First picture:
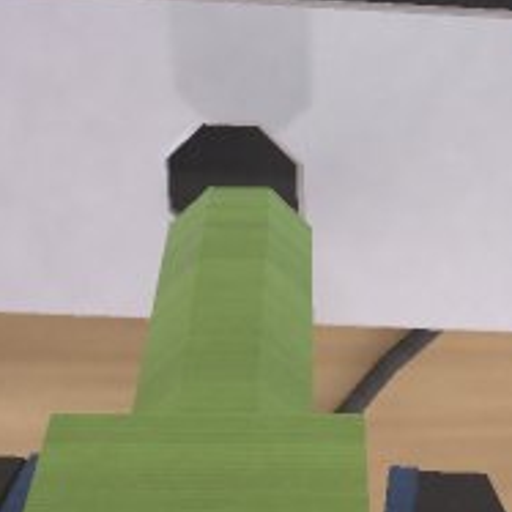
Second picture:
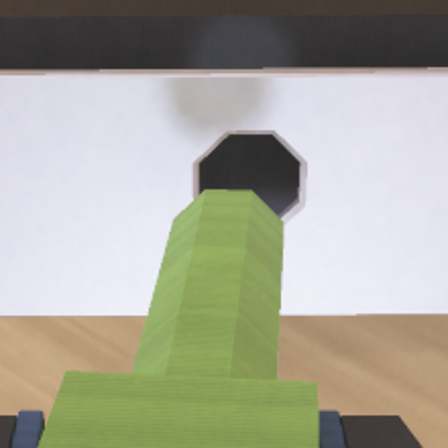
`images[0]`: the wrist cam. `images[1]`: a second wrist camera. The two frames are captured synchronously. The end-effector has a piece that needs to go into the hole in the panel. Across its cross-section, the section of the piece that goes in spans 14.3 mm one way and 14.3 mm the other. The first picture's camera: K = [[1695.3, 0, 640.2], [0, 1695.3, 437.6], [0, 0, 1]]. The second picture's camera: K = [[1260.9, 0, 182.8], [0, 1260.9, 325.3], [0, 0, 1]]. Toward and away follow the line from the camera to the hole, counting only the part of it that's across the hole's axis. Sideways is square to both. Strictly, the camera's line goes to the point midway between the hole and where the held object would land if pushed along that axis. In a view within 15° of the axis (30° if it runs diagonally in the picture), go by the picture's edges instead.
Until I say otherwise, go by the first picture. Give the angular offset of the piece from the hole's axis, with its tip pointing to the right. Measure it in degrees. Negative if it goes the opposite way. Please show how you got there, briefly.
Tip at (242, 249)
50 mm back along its center line: (219, 491)
If it were straight, that would be at (158, 469)
The difference has a component of 65.7 px to the right
At about 13.2 px/mm, that's 65.7 / 13.2 = 5.0 mm
Its tail end leans asin(5.0 / 50) = 6° that way, so its tip points to the left
Answer: -6
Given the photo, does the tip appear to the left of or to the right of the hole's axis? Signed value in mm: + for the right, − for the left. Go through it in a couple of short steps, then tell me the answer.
Tip at (242, 249), hole at (231, 190)
Gap along the axis ≈ 18.8 mm
Pushed straight in, it lands at (263, 192)
Its miss has a component of 30.9 px to the right
Scale that way ≈ 9.12 px/mm
Offset = 30.9 / 9.12 = 3.4 mm
Answer: 3.4
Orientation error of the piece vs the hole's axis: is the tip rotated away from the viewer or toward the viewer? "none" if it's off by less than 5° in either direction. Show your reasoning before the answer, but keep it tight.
Tip at (242, 249)
50 mm back along its center line: (219, 491)
If it were straight, that would be at (158, 469)
The difference has a component of 0.6 px away from the viewer
At about 11.31 px/mm, that's 0.6 / 11.31 = 0.1 mm
Its tail end leans asin(0.1 / 50) = 0° that way
Answer: none
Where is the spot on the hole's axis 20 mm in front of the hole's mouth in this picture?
(205, 250)
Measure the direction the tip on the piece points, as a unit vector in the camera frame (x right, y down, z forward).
[-0.17, -0.48, 0.86]
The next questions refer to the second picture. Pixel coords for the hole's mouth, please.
(249, 184)
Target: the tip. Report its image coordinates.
(228, 238)
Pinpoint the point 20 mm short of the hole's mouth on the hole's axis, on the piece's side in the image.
(256, 243)
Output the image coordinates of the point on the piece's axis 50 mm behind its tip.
(197, 439)
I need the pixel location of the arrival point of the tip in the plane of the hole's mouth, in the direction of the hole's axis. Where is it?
(224, 184)
